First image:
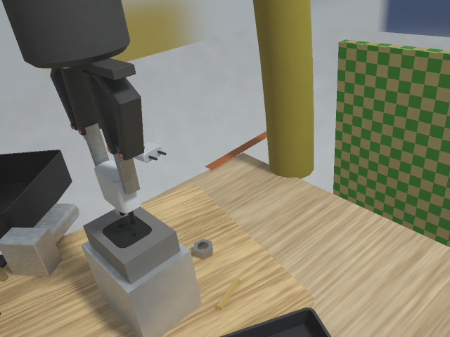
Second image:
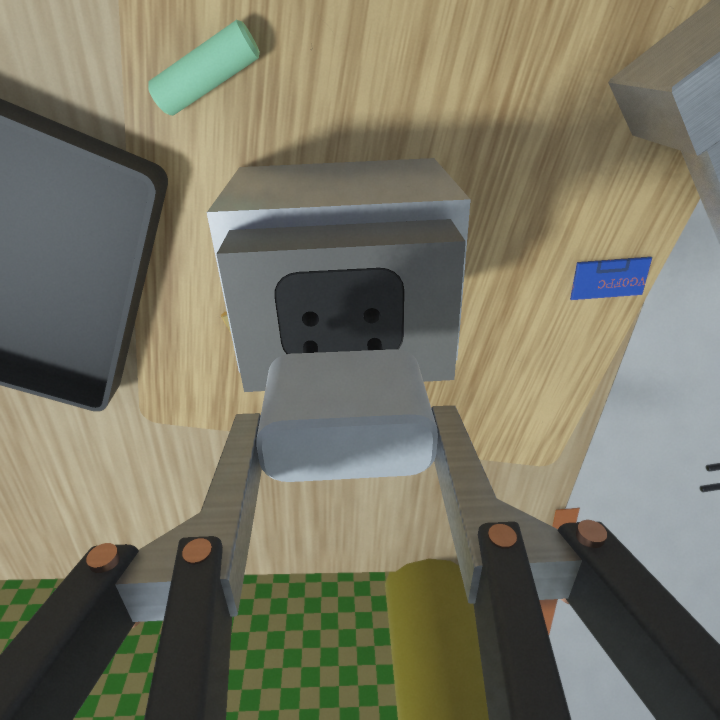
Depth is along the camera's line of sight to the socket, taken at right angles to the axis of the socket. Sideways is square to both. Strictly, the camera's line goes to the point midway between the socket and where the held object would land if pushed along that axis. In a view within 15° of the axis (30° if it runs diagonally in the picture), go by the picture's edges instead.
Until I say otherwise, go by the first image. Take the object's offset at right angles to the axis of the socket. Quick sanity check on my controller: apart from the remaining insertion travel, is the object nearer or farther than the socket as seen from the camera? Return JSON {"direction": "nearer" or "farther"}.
{"direction": "farther"}

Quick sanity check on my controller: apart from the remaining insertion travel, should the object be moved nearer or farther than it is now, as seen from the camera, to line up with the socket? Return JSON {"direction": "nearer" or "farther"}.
{"direction": "nearer"}

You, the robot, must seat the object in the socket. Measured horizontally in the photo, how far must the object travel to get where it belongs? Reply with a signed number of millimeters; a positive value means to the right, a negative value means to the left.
-3.9 mm
